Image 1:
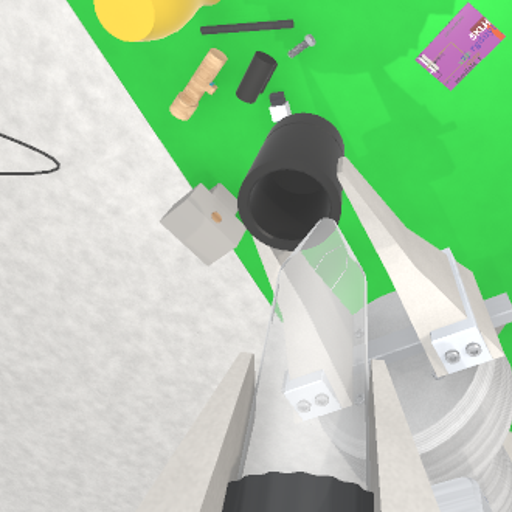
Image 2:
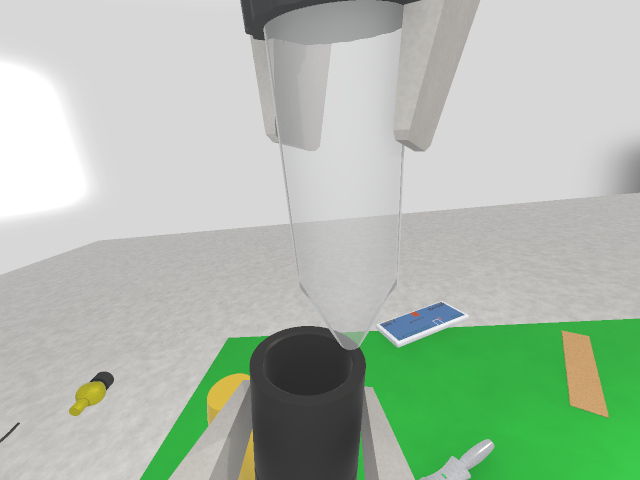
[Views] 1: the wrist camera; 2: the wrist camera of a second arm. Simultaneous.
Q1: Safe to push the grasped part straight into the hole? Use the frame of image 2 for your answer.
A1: No. Swing the grasped part's tail end 6° right and 10° away from the camera, pivoting on its tip. Shift the grasped part 12.2 mm left and 6.0 mm away from the camera. Then guide it straight in.
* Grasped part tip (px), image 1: [327, 225]
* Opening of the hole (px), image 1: [289, 207]
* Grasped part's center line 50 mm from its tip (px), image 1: [312, 385]
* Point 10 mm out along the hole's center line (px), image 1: [284, 222]
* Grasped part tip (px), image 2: [350, 341]
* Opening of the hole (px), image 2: [308, 358]
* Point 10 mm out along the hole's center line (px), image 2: [308, 330]
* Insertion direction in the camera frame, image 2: [-0.02, 0.96, 0.27]
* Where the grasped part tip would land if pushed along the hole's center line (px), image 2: [348, 374]
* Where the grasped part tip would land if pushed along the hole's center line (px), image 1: [329, 207]
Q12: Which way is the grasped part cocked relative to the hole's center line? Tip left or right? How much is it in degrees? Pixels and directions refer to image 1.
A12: Left, 2°
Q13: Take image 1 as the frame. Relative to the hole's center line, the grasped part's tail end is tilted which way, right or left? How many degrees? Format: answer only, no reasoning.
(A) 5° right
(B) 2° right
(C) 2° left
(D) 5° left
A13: B
